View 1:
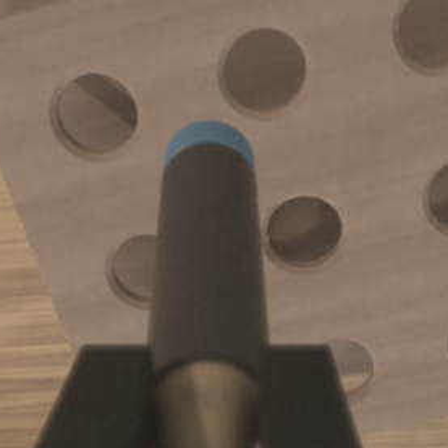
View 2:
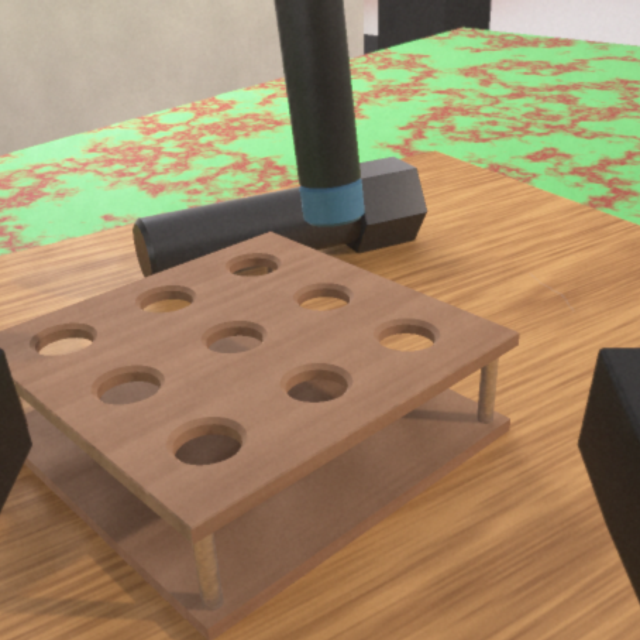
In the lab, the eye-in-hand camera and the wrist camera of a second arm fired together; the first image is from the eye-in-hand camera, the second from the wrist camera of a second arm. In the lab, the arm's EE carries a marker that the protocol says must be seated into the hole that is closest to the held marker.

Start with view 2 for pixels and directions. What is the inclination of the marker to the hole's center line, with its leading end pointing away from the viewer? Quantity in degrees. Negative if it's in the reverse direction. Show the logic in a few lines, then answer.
Leading end at (334, 218)
30 mm back along its center line: (319, 88)
If it were straight, that would be at (330, 89)
The difference has a component of 2.4 px away from the viewer
At about 1.05 px/mm, that's 2.4 / 1.05 = 2.3 mm
Its back end leans asin(2.3 / 30) = 4° that way, so its leading end points toward the viewer
Answer: -4
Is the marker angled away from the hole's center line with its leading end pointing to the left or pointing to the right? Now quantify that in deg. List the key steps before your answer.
Leading end at (334, 218)
30 mm back along its center line: (319, 88)
If it were straight, that would be at (330, 89)
The difference has a component of 11.1 px to the left
At about 4.48 px/mm, that's 11.1 / 4.48 = 2.5 mm
Its back end leans asin(2.5 / 30) = 5° that way, so its leading end points to the right
Answer: 5° right
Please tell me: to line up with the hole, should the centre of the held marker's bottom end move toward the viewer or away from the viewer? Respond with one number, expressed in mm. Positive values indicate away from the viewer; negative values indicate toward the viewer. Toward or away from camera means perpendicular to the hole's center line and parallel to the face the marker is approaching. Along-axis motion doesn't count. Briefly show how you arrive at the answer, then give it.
View 2: leading end at (334, 218), hole at (316, 381)
View 1: leading end at (209, 161), hole at (265, 73)
Let g be the gap along the axis, d the offset away from view 2's camera, and s the offset to the right in view 2
s ≈ 6.3 mm
In view 2 it looks 39.2 mm out along the axis: 0.84 g + 0.54 d - 0.01 s = 39.2
In view 1 it looks 13.5 mm out along the axis: 0.23 g + 0.85 d - 0.47 s = 13.5
Solving: g = 41.5 mm, d = 8.1 mm
Answer: -8.1
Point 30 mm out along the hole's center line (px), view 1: (266, 115)
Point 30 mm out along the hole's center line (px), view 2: (311, 276)
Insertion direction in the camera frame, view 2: [0.02, 0.84, 0.54]
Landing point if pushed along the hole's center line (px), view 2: (339, 364)
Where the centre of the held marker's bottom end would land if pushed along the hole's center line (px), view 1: (218, 95)
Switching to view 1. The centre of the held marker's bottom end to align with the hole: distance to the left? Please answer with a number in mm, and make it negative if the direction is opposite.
-9.4
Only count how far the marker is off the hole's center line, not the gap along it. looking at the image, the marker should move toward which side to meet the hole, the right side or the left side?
the right side
